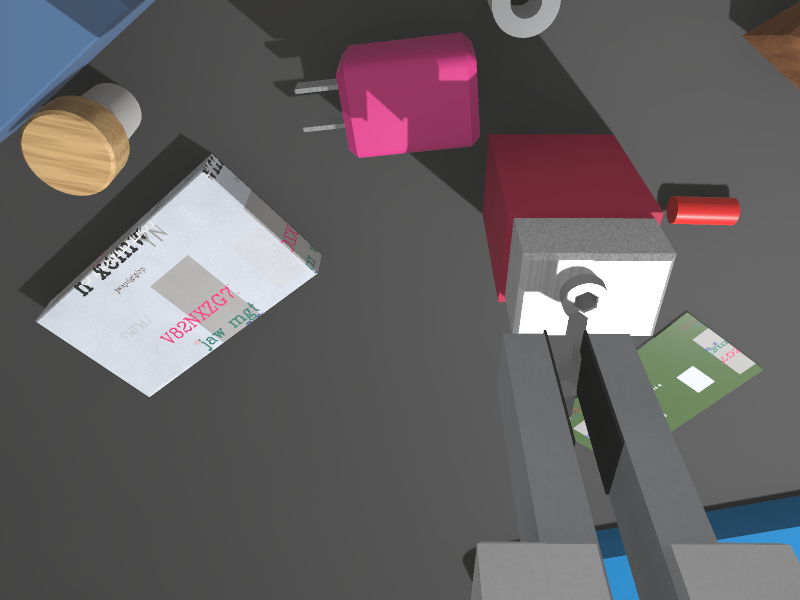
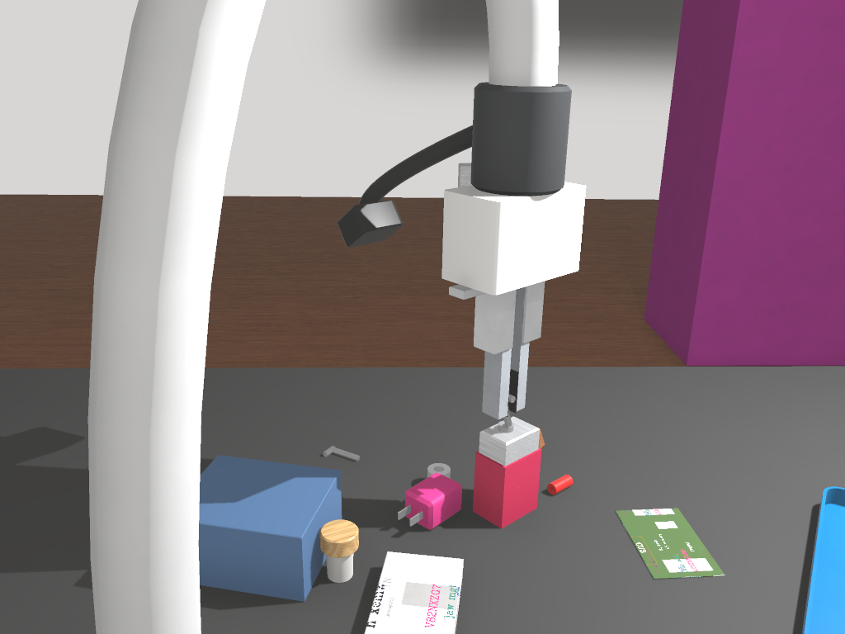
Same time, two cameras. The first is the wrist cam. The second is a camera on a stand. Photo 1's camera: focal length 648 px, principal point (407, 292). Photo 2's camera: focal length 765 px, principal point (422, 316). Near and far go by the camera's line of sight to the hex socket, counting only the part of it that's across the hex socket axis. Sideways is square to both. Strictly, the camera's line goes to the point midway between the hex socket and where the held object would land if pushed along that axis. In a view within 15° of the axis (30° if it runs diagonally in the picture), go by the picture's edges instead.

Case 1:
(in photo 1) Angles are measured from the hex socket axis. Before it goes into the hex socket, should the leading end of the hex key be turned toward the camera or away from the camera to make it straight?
toward
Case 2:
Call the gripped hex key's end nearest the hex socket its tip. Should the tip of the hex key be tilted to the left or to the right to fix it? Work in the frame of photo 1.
The tip should be tilted to the left.
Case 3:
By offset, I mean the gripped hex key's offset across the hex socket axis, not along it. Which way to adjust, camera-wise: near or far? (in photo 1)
Near.
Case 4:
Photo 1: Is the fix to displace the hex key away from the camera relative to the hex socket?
No
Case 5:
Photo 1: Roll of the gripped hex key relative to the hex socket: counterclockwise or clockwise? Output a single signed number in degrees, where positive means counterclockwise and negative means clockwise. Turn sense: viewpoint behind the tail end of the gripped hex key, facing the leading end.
0
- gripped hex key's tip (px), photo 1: (577, 319)
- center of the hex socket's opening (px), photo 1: (586, 302)
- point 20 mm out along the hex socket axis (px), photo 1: (603, 352)
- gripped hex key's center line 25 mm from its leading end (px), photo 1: (566, 381)
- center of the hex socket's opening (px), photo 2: (505, 424)
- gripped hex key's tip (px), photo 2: (508, 425)
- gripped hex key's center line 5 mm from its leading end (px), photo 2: (507, 420)
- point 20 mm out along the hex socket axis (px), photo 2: (507, 401)
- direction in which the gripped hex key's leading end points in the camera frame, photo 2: [0.21, 0.83, 0.52]
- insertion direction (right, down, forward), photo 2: [-0.02, 0.94, 0.34]
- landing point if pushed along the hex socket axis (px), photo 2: (508, 427)
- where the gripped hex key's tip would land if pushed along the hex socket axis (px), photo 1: (576, 315)
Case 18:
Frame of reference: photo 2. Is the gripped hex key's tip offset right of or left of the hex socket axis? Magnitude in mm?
right, 2 mm
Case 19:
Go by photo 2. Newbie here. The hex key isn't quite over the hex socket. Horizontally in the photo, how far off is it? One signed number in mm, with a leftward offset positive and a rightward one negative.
-2 mm
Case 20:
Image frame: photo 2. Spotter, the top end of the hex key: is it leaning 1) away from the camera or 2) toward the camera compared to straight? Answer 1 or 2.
2
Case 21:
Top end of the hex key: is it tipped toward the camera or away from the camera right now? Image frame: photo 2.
toward
